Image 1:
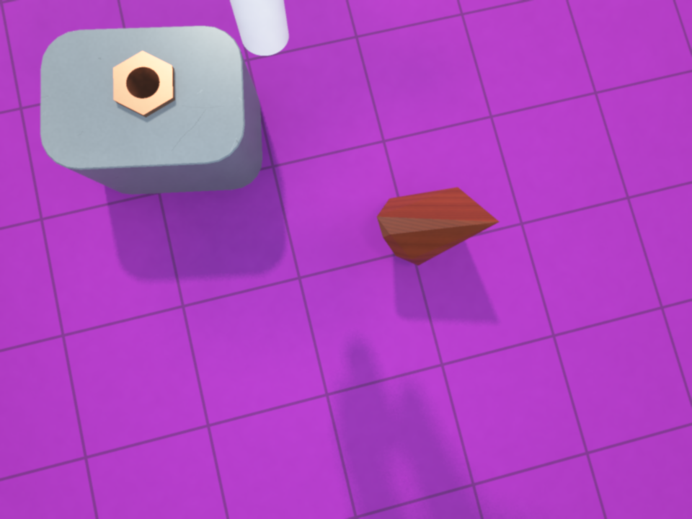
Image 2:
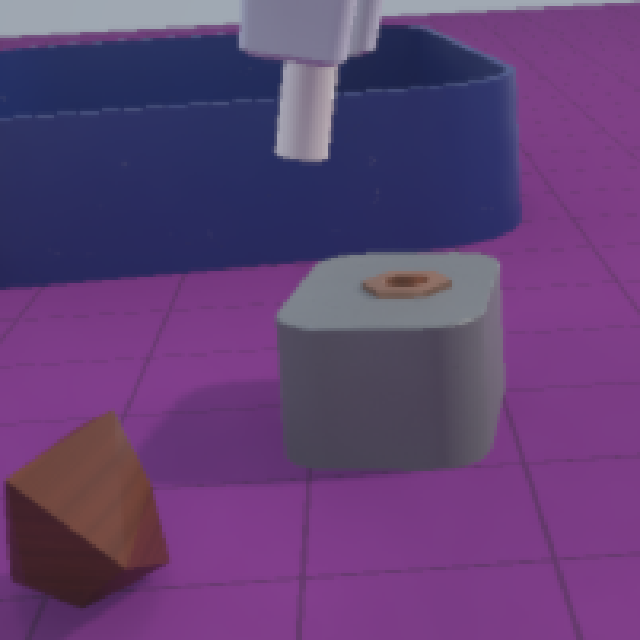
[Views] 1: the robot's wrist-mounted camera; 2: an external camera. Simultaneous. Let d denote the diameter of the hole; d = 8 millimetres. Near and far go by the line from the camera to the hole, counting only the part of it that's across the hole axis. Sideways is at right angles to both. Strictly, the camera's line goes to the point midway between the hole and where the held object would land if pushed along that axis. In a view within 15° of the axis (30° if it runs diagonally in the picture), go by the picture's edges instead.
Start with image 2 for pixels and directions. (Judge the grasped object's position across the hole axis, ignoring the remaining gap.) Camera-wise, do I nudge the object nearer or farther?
farther

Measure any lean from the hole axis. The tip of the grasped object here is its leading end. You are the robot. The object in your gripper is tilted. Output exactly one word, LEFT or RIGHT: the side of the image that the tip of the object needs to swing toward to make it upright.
RIGHT

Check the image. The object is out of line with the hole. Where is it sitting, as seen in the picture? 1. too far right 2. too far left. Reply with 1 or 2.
2

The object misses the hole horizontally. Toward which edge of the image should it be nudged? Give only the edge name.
right

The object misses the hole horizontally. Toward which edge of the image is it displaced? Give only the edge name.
left

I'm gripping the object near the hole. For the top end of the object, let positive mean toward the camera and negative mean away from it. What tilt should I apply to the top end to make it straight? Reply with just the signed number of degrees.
-2

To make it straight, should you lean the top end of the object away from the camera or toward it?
away
